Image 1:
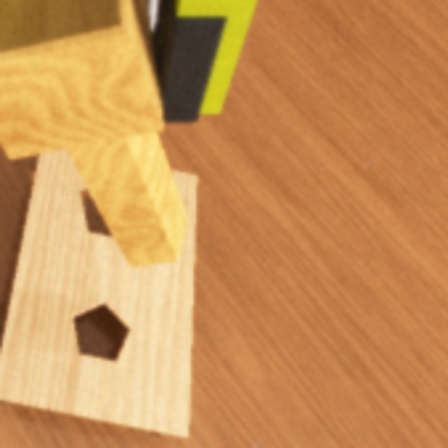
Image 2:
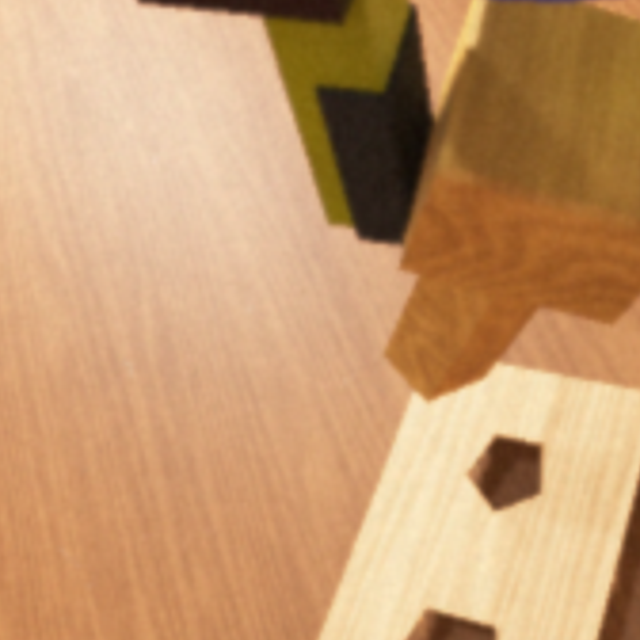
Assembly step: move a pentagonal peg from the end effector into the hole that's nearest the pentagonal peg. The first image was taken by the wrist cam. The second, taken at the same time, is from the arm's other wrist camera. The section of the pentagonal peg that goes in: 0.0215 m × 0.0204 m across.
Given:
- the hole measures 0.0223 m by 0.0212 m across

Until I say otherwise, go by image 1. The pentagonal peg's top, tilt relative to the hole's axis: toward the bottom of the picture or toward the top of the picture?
up

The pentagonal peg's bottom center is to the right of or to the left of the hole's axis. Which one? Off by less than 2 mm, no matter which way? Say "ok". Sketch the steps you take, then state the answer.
Bottom at (151, 235), hole at (100, 331)
Gap along the axis ≈ 76.5 mm
Pushed straight in, it lands at (91, 325)
Its miss has a component of 9.4 px to the left
Scale that way ≈ 2.65 px/mm
Offset = 9.4 / 2.65 = 3.5 mm
Answer: left

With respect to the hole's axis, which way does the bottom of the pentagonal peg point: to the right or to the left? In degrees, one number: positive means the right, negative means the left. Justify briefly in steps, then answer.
Bottom at (151, 235)
50 mm back along its center line: (105, 133)
If it were straight, that would be at (215, 139)
The difference has a component of 101.5 px to the left
At about 4.22 px/mm, that's 101.5 / 4.22 = 24.1 mm
Its top leans asin(24.1 / 50) = 29° that way, so its bottom points to the right
Answer: 29

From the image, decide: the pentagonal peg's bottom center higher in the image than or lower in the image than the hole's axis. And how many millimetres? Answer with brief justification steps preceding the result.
Bottom at (151, 235), hole at (100, 331)
Gap along the axis ≈ 76.5 mm
Pushed straight in, it lands at (91, 325)
Its miss has a component of 5.5 px toward the top of the picture
Scale that way ≈ 2.69 px/mm
Offset = 5.5 / 2.69 = 2.0 mm
Answer: higher, 2.0 mm

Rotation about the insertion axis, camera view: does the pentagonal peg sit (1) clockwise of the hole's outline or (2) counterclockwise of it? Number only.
2

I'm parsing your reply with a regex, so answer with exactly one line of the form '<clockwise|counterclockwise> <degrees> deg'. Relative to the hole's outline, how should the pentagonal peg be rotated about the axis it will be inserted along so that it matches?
clockwise 9 deg
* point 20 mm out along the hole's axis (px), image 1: (114, 312)
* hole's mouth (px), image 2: (508, 471)
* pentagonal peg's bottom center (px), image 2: (437, 351)
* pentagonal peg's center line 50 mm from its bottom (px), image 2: (495, 252)
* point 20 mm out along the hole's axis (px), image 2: (490, 443)
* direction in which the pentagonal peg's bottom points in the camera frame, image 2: [-0.29, 0.41, 0.86]
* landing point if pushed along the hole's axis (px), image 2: (519, 479)
